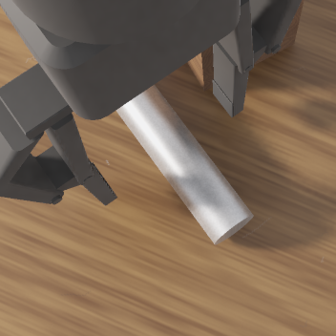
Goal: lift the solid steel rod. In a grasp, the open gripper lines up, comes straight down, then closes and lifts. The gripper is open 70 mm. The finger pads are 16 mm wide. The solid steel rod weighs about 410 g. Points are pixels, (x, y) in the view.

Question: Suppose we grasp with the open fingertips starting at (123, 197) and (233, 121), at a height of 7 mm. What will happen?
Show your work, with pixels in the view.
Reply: Way in: clear.
The fingers overlap it by 18 mm from their tips.
Width at the pads: 24 mm
Once gripped, the pads press on it head-on.
Weight: about 410 g
Center of mass: (169, 143), 8 mm horizontally from the middle of where it's gripped
The pads can hold that.
Answer: It's held firmly, and lifts cleanly.
